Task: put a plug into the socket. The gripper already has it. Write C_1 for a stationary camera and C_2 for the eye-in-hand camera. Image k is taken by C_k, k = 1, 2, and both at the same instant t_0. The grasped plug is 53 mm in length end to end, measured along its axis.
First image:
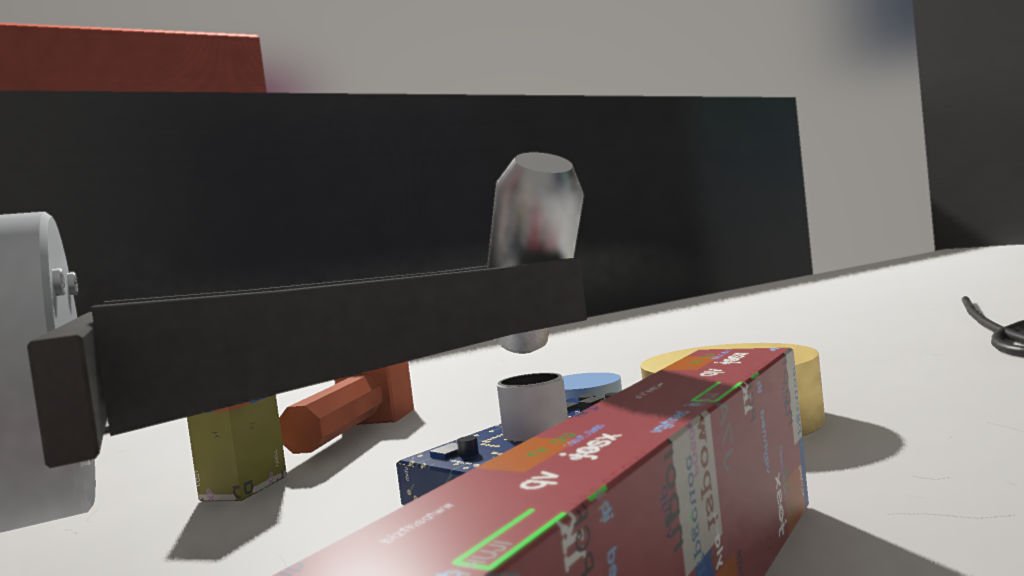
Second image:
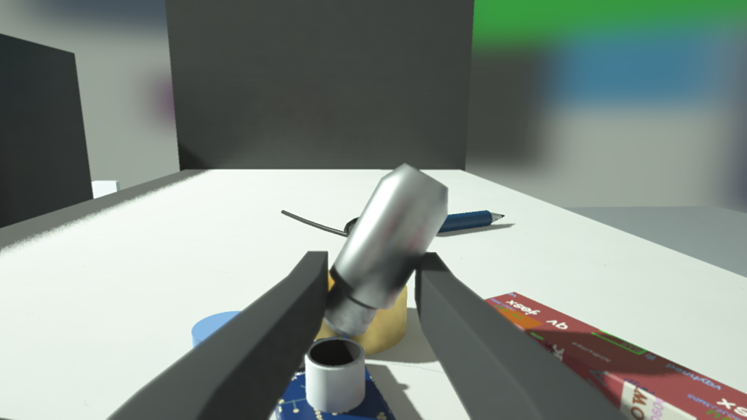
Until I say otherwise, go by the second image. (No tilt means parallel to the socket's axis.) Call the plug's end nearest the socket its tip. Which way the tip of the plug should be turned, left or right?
It should be turned to the right.
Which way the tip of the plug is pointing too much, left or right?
It points too much to the left.
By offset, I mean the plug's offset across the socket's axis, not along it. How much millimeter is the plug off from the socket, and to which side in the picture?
1.4 mm to the right
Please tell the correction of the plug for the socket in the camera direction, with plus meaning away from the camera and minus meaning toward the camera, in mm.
+3.0 mm
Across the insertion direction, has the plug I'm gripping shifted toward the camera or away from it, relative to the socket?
It has shifted toward the camera.
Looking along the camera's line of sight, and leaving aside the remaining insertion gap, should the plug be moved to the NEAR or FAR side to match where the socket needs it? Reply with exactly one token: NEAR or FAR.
FAR
